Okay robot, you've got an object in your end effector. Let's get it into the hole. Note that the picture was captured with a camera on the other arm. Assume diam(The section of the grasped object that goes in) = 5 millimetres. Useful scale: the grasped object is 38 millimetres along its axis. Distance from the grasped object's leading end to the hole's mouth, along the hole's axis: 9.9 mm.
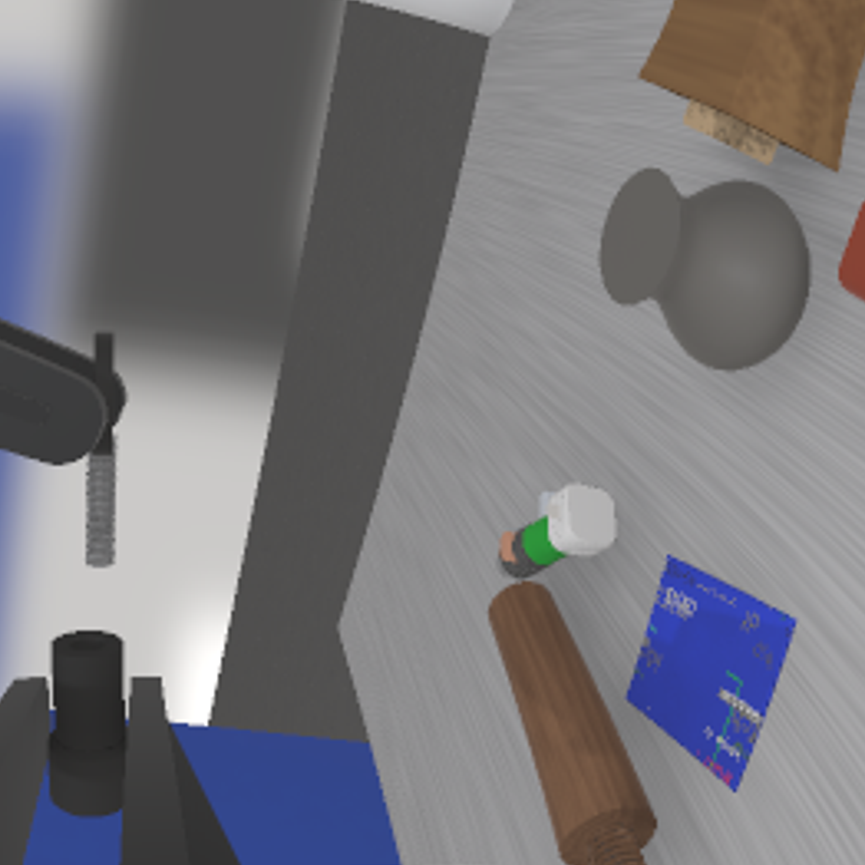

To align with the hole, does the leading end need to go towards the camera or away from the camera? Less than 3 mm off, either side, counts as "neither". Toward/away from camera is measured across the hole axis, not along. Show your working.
Leading end at (100, 563), hole at (87, 643)
Gap along the axis ≈ 9.9 mm
Pushed straight in, it lands at (101, 620)
Its miss has a component of 23.0 px away from the camera
Scale that way ≈ 2.21 px/mm
Offset = 23.0 / 2.21 = 10.4 mm
=> Towards

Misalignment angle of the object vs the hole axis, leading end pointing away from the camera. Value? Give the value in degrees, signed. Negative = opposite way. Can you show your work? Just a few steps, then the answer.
If it were straight, the object would be seen about 73° from end-on
It's seen about 74° from end-on
Its rear end leans 74 - 73 = 1° away from the camera, so its leading end points towards the camera
=> -1

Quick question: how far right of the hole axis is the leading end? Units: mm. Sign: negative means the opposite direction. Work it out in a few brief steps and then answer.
Leading end at (100, 563), hole at (87, 643)
Gap along the axis ≈ 9.9 mm
Pushed straight in, it lands at (101, 620)
Its miss has a component of 14.8 px right
Scale that way ≈ 6.17 px/mm
Offset = 14.8 / 6.17 = 2.4 mm
=> +2.4

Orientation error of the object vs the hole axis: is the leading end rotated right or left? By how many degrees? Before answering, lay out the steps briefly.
Leading end at (100, 563)
30 mm back along its center line: (102, 380)
If it were straight, that would be at (96, 380)
The difference has a component of 6.3 px right
At about 6.47 px/mm, that's 6.3 / 6.47 = 1.0 mm
Its rear end leans asin(1.0 / 30) = 2° that way, so its leading end points left
=> Left, 2 deg

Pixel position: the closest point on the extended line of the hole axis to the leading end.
(85, 583)

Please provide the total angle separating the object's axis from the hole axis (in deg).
2 deg
